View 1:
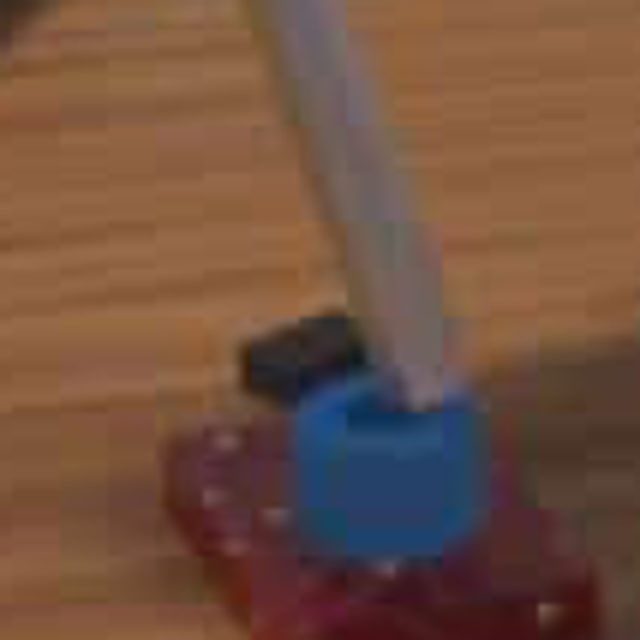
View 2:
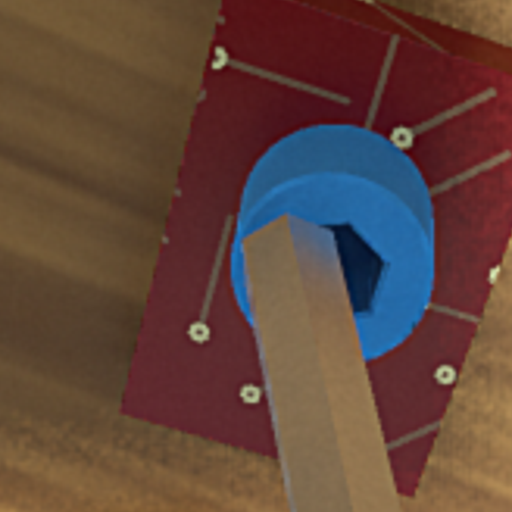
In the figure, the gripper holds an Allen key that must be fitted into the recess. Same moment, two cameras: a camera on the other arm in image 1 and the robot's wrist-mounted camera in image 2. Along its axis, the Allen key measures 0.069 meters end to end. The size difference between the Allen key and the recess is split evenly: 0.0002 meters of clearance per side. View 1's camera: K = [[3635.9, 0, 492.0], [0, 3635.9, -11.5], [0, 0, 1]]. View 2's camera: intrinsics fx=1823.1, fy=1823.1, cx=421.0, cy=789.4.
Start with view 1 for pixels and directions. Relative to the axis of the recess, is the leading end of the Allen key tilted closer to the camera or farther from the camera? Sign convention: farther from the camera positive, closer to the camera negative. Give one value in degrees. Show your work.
If it were straight, the Allen key would be seen about 65° from end-on
It's seen about 71° from end-on
Its back end leans 71 - 65 = 6° farther from the camera, so its leading end points closer to the camera
Final answer: -6

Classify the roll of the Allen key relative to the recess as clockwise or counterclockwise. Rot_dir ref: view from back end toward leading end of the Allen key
Counterclockwise

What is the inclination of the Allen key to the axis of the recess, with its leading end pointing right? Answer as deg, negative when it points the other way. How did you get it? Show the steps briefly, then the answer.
Leading end at (432,395)
30 mm back along its center line: (313,62)
If it were straight, that would be at (423,54)
The difference has a component of 111.2 px left
At about 12.45 px/mm, that's 111.2 / 12.45 = 8.9 mm
Its back end leans asin(8.9 / 30) = 17° that way, so its leading end points right
Final answer: 17

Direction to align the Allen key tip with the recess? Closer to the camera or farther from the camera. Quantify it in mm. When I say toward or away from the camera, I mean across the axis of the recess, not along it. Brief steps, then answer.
View 1: leading end at (432,395), recess at (386,409)
View 2: leading end at (287,252), recess at (332,274)
Let g be the gap along the axis, d the offset away from view 1's camera, and s the offset to the right in view 1
s ≈ 3.9 mm
In view 1 it looks 1.0 mm out along the axis: 0.9 g + 0.43 d = 1.0
In view 2 it looks -1.2 mm out along the axis: 0.41 g + 0.79 d - 0.45 s = -1.2
Solving: g = 1.0 mm, d = 0.2 mm
Final answer: Closer, 0.2 mm
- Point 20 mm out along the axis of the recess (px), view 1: (379,185)
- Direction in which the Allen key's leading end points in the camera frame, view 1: [0.32, 0.92, 0.23]
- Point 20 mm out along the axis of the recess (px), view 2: (320,399)
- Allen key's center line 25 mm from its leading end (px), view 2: (339,490)
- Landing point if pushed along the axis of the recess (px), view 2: (288,246)
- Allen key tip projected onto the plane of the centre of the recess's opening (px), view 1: (433,407)

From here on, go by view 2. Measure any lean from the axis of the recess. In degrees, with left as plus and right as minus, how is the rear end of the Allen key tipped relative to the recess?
-13°

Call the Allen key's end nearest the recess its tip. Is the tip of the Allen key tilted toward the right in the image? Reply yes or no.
no
